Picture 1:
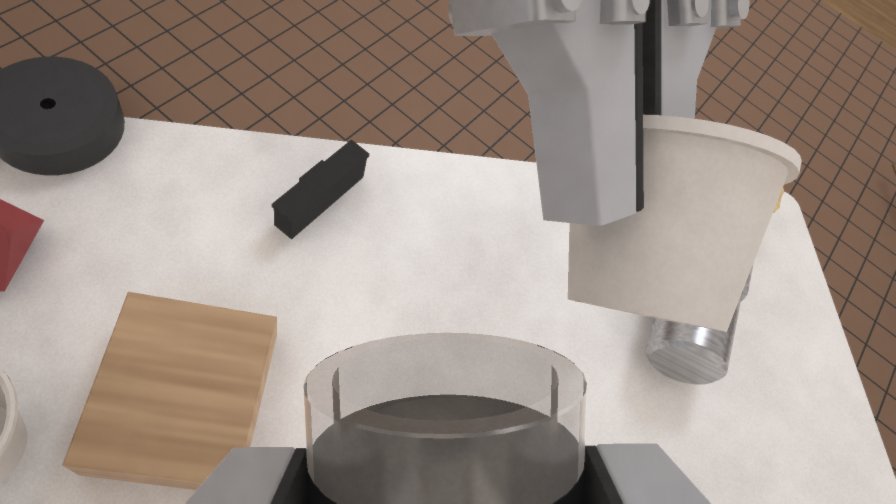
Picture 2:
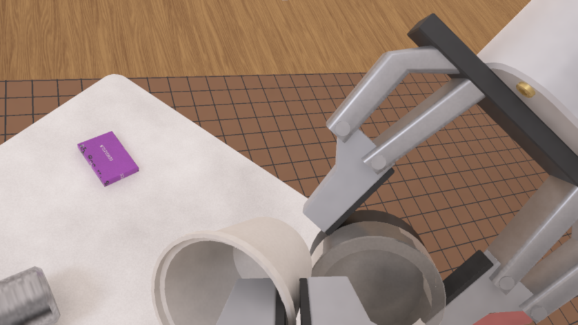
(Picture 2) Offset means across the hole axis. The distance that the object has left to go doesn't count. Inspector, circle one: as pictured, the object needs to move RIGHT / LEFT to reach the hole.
Right
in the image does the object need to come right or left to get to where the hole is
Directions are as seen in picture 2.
right
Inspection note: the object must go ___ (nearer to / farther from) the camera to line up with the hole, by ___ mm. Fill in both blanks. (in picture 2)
Farther from, 15 mm
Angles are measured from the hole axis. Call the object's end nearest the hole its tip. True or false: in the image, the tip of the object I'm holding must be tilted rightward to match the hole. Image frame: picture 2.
False
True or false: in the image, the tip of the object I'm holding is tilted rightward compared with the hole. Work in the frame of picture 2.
True
